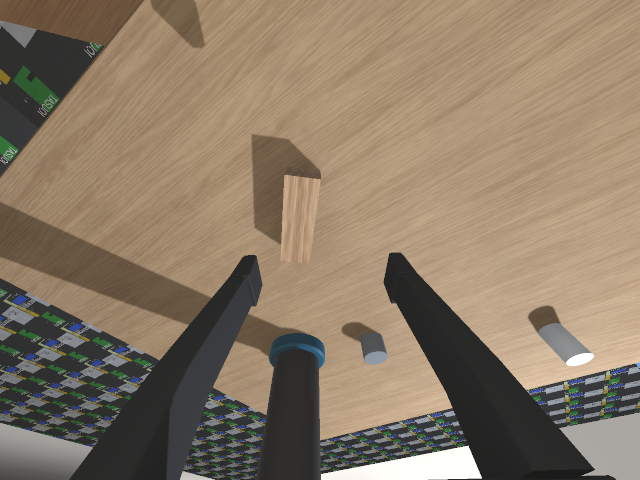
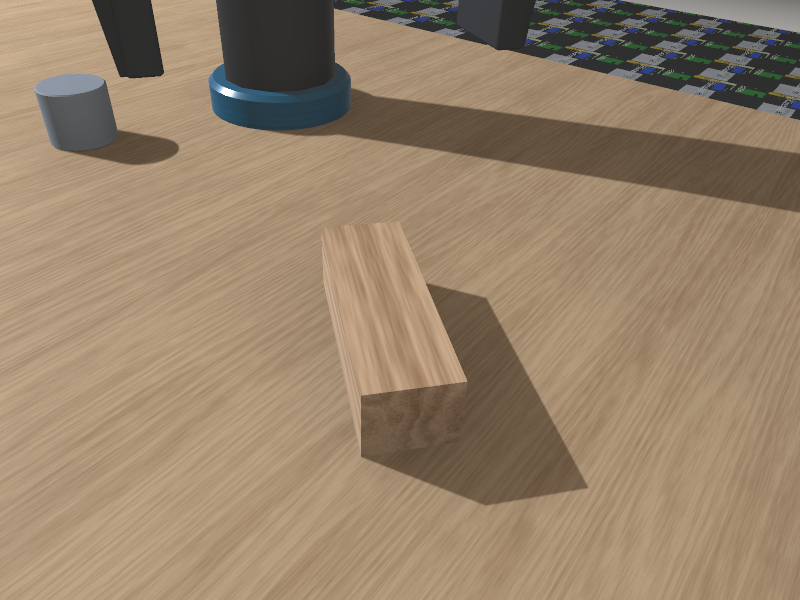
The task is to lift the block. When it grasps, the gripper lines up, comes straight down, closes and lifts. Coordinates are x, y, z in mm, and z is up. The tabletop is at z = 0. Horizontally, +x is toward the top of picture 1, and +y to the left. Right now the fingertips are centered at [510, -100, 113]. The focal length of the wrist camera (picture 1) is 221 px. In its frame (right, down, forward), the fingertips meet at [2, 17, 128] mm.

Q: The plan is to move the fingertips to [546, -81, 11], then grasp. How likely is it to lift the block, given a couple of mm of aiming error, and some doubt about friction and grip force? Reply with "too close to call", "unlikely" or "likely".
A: too close to call
